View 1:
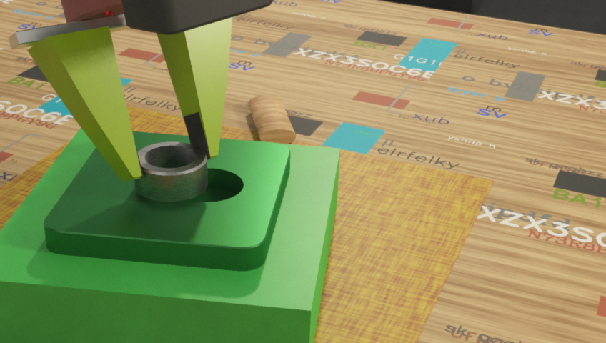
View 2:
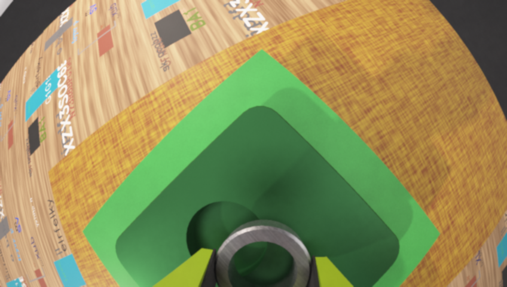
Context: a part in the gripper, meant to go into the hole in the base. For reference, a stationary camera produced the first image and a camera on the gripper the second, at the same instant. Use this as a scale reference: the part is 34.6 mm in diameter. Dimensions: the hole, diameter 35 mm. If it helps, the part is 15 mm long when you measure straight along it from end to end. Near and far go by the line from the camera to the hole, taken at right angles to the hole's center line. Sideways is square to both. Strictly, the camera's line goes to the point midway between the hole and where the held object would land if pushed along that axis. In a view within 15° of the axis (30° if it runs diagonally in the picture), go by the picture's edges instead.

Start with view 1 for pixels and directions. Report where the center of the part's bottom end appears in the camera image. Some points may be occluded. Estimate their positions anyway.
[171, 184]

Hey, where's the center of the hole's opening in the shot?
[207, 184]

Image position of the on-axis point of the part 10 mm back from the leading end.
[170, 165]

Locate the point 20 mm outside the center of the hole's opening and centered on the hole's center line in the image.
[207, 147]

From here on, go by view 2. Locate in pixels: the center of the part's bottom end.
[263, 260]

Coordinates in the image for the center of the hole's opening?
[225, 241]

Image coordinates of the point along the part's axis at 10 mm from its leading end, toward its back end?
[262, 268]

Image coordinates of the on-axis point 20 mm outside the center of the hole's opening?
[213, 255]

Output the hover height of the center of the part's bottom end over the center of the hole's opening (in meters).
0.002 m

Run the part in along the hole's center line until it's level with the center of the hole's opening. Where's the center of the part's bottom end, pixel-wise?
[263, 258]

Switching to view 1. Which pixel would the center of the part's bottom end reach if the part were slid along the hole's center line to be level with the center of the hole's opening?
[171, 188]

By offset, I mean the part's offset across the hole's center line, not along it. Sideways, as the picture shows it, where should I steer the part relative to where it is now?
Further right

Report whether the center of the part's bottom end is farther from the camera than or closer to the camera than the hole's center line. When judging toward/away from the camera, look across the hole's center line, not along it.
Closer

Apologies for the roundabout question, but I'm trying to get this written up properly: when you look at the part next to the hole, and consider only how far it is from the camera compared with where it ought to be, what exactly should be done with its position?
Move it farther from the camera

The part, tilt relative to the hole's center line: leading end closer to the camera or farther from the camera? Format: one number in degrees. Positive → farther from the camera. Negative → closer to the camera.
0

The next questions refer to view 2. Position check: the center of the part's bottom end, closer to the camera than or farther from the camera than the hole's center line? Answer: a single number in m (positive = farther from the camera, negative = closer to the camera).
0.001
